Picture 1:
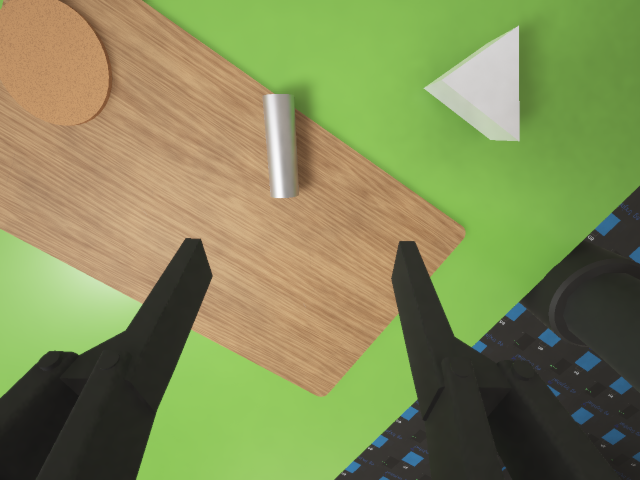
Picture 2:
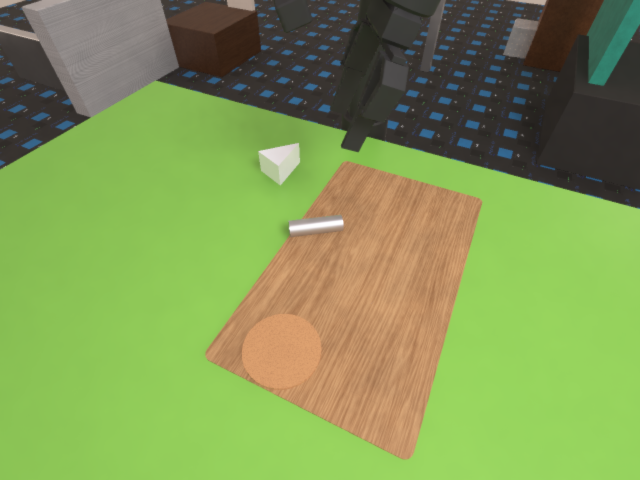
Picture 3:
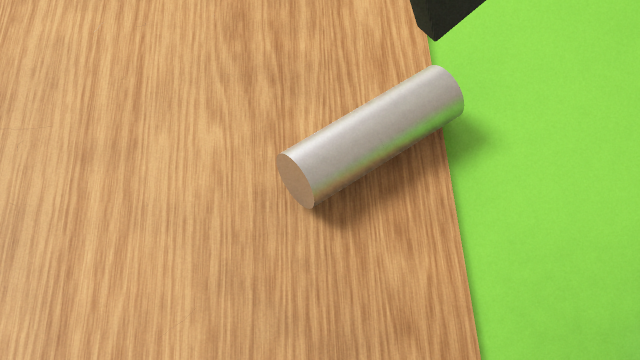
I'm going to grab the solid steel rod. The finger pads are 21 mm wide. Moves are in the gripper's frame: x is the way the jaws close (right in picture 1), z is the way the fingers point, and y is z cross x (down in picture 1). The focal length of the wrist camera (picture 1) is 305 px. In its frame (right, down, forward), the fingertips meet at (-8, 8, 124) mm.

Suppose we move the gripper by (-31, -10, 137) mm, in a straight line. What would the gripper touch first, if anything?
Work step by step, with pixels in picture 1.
Path of the gripper's tip: (300, 259) to (271, 120)
Height above the table: 146 mm to 21 mm
Nothing is in the way.
Answer: Nothing
